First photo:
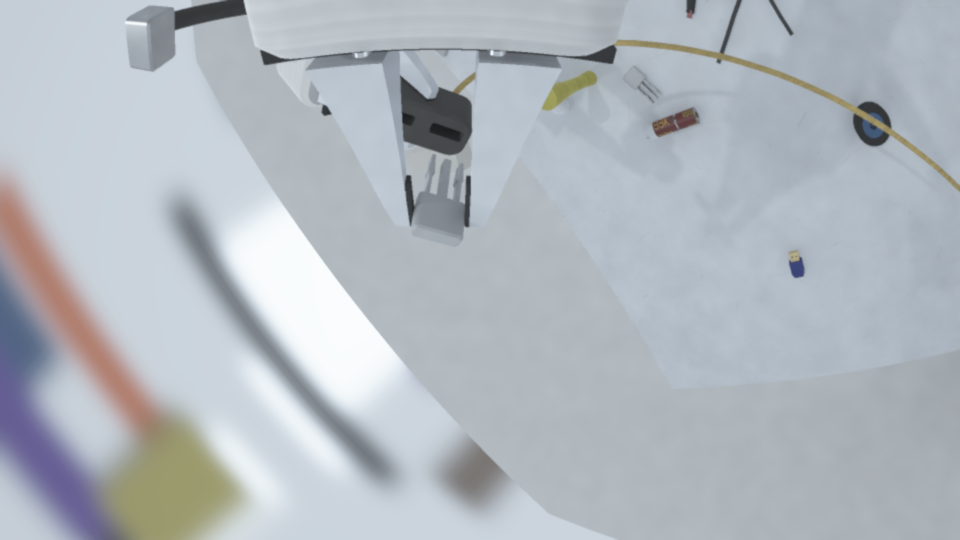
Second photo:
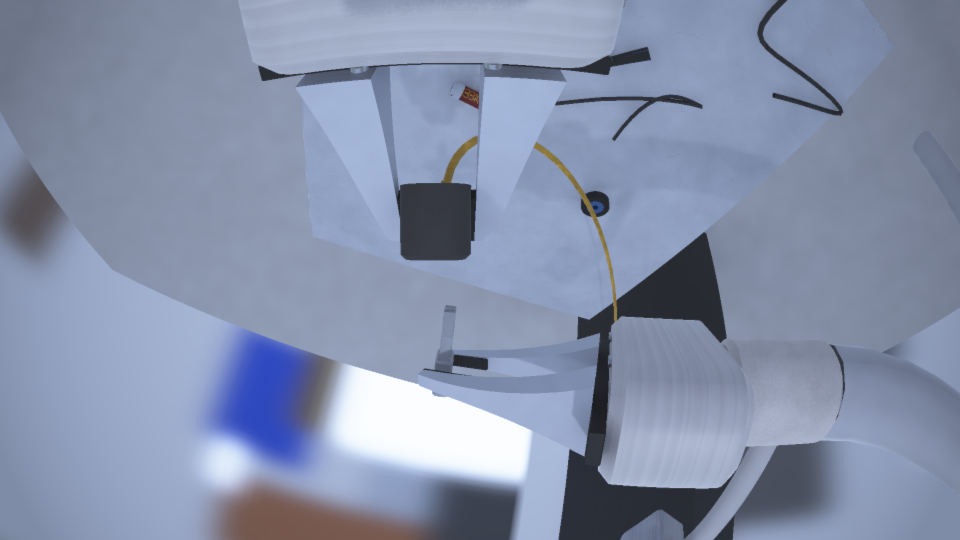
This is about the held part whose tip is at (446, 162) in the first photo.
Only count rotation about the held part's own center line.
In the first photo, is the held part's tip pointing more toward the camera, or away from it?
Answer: away

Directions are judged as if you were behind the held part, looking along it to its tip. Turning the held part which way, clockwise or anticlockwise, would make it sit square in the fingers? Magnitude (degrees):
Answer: anticlockwise, 21°

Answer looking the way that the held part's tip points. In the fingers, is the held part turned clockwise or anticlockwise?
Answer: clockwise
